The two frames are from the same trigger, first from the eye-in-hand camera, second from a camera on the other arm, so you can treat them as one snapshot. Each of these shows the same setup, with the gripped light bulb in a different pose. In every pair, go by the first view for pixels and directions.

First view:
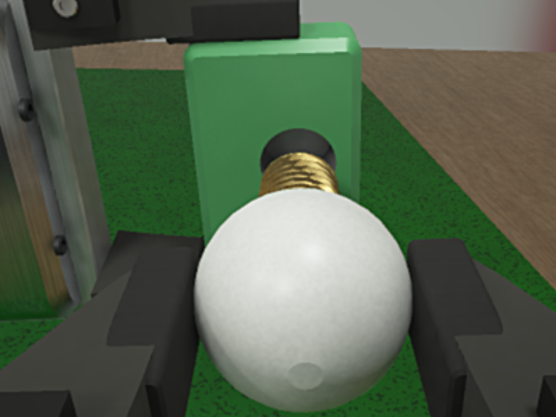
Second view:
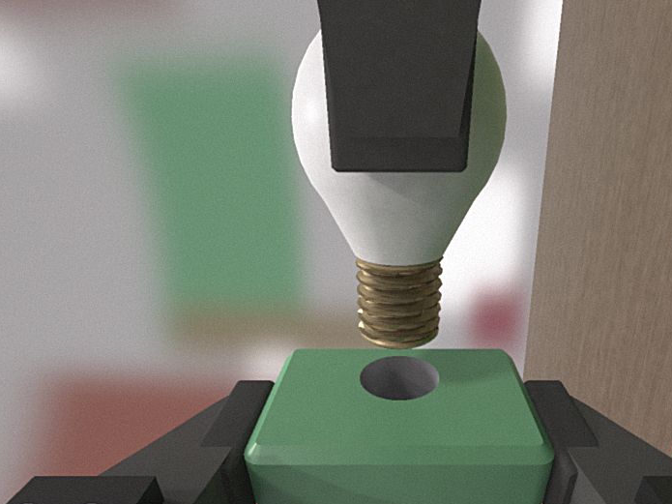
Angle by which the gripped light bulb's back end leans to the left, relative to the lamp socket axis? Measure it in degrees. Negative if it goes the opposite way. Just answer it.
0.0
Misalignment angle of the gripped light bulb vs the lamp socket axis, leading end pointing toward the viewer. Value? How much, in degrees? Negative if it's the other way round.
0.0
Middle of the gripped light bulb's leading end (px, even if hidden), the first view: (298, 186)
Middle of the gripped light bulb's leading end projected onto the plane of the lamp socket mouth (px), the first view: (298, 163)
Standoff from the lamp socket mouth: 11.4 mm

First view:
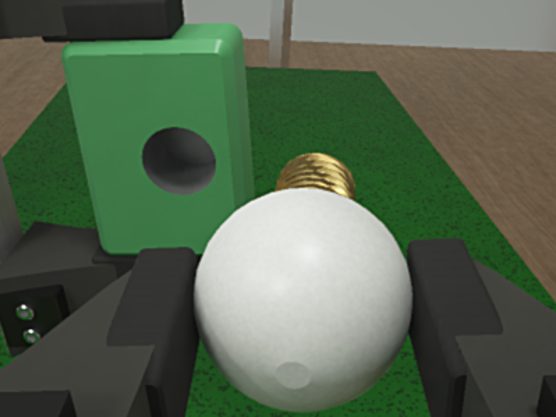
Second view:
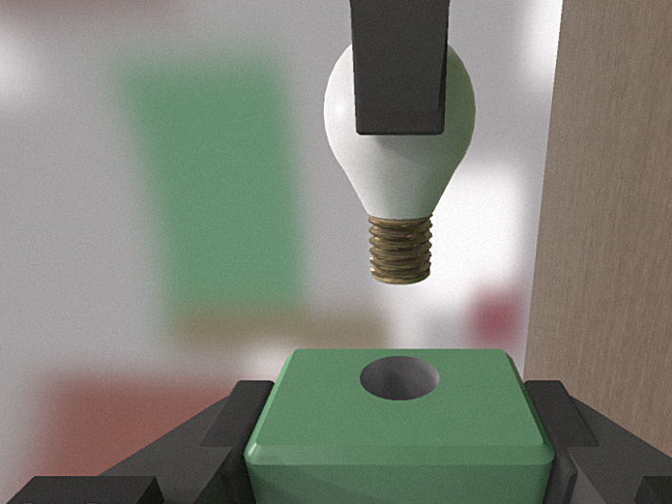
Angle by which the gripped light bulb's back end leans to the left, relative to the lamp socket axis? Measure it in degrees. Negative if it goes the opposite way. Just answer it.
+1.8
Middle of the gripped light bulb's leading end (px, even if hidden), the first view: (315, 187)
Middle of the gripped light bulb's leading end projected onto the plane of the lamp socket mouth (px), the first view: (317, 162)
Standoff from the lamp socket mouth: 12.0 mm

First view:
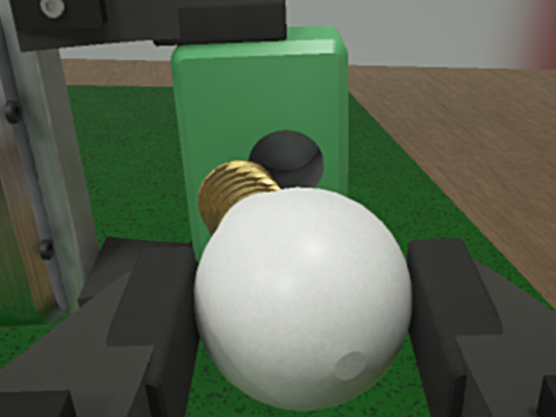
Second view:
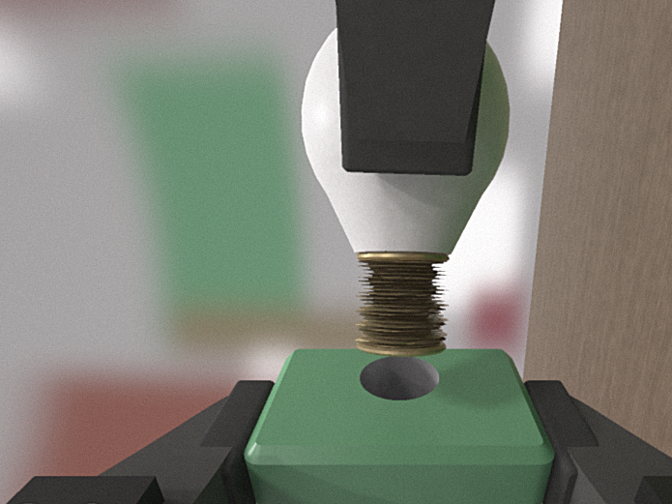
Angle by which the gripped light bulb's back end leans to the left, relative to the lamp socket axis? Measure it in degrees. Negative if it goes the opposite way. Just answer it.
-20.3
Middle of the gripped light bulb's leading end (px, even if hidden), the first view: (235, 195)
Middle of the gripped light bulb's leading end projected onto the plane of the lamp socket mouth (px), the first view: (239, 169)
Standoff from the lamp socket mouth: 13.4 mm

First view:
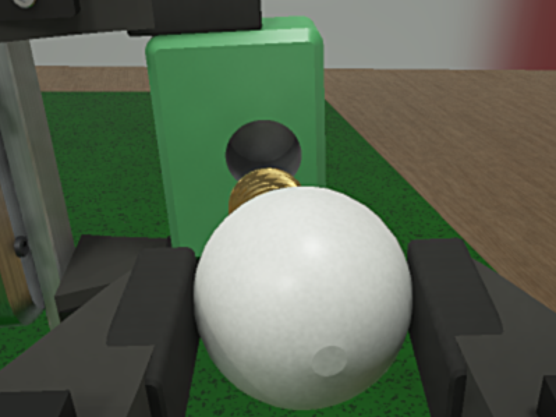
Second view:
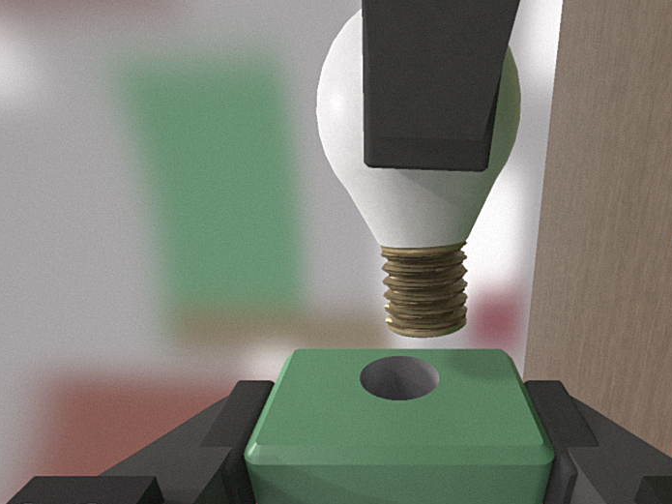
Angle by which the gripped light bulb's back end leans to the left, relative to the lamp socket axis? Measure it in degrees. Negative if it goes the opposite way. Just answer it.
-7.3
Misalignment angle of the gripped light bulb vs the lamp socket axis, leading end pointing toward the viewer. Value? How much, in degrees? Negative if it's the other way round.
-3.8
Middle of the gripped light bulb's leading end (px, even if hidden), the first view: (266, 203)
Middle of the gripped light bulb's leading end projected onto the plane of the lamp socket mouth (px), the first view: (264, 178)
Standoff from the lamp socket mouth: 13.0 mm

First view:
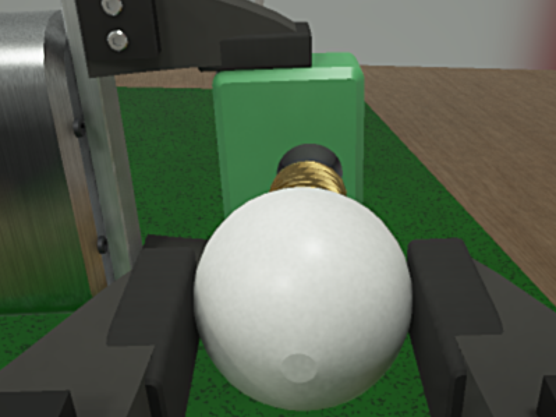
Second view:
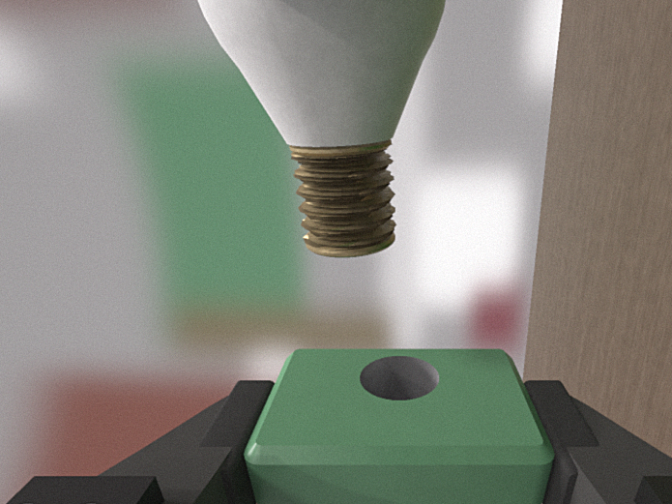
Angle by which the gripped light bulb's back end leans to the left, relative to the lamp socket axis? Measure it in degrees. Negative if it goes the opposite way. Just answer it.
+2.7
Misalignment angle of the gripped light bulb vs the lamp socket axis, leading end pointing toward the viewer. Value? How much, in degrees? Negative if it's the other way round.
-2.3
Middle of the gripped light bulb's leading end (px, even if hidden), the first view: (307, 195)
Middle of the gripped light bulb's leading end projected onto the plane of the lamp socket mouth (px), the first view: (304, 143)
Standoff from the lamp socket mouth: 30.2 mm

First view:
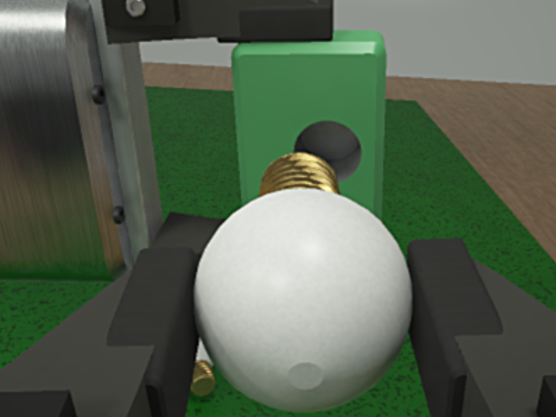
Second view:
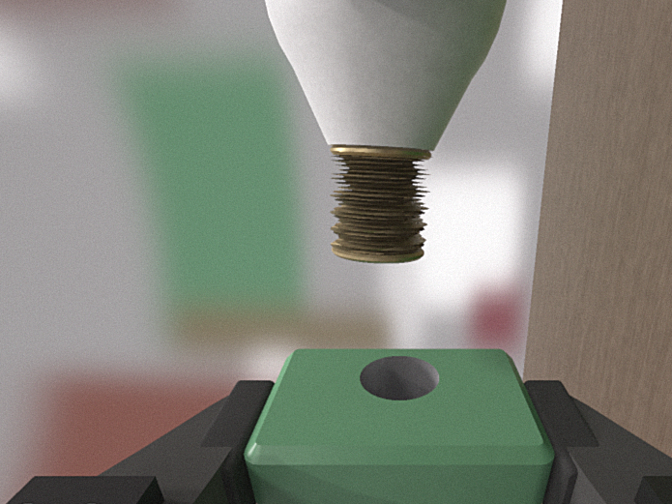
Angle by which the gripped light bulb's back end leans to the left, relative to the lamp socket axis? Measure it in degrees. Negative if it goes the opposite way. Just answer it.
-6.8
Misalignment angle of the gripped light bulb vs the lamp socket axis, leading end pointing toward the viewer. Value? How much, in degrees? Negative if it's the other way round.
+1.6
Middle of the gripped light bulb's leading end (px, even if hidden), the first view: (298, 186)
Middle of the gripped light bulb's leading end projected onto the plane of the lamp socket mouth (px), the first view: (309, 139)
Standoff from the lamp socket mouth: 29.1 mm
